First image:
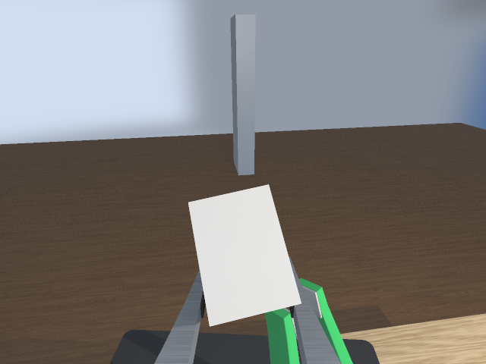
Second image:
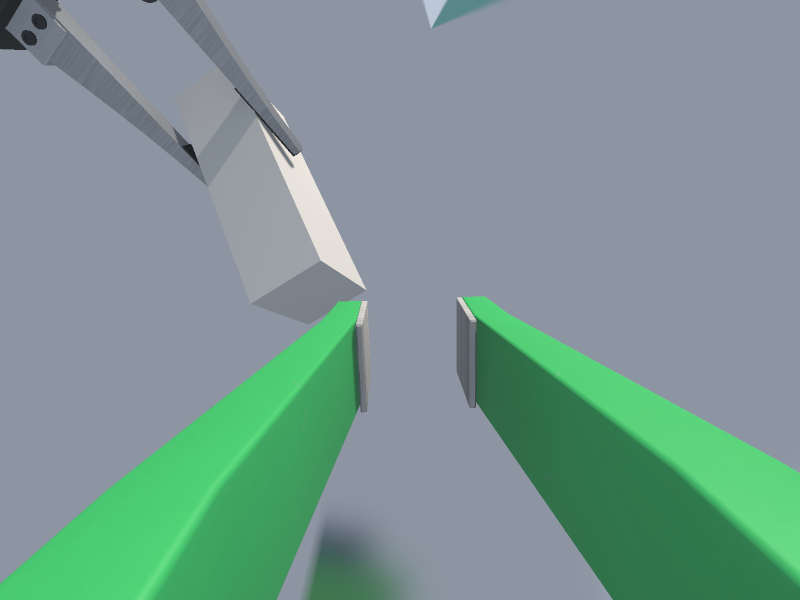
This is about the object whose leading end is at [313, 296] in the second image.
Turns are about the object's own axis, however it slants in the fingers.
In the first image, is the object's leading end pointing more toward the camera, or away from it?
away
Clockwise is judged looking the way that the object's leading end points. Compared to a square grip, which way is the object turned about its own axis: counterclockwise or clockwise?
counterclockwise
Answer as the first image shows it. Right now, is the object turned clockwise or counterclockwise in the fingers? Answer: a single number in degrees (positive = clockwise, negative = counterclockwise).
-13
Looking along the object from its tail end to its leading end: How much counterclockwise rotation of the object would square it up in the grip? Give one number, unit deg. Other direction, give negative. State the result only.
-13
